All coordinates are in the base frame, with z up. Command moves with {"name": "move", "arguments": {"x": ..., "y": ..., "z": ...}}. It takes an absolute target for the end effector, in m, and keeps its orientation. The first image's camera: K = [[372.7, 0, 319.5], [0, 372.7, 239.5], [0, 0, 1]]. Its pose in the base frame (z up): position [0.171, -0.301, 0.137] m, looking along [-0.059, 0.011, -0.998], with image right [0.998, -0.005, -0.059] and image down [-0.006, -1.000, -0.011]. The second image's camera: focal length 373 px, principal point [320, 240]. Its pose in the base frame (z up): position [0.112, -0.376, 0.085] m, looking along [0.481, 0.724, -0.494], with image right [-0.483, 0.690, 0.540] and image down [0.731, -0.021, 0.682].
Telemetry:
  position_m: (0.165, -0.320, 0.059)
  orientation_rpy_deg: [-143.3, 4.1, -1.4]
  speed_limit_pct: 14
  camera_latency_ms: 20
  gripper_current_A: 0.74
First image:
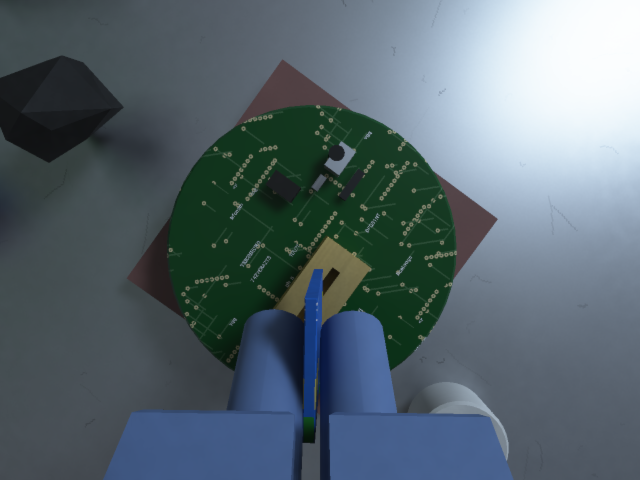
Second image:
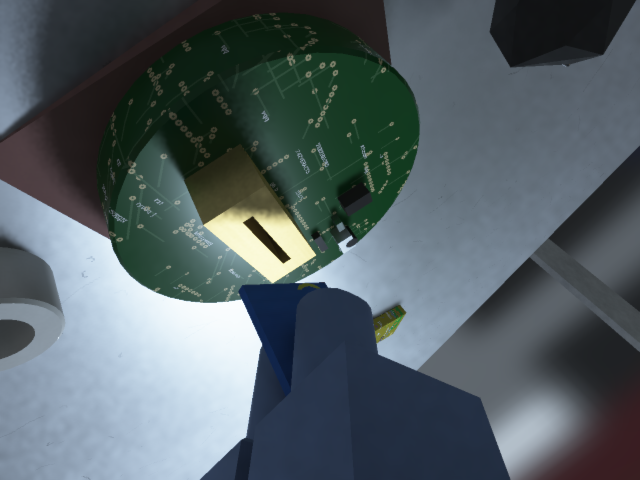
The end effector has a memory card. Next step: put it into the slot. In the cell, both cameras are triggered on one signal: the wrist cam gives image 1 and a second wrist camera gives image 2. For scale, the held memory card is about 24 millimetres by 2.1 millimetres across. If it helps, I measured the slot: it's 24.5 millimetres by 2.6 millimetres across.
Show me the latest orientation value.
[-143.3, 4.1, -1.4]
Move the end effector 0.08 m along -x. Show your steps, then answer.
Now at (0.165, -0.320, 0.059)
Move by (-0.080, 0.000, 0.000)
x: 0.165 - 0.080 = 0.085
y: -0.320 + 0.000 = -0.320
z: 0.059 + 0.000 = 0.059
Final answer: {"name": "move", "arguments": {"x": 0.085, "y": -0.320, "z": 0.059}}
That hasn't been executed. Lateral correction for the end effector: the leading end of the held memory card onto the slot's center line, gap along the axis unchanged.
{"name": "move", "arguments": {"x": 0.163, "y": -0.320, "z": 0.059}}
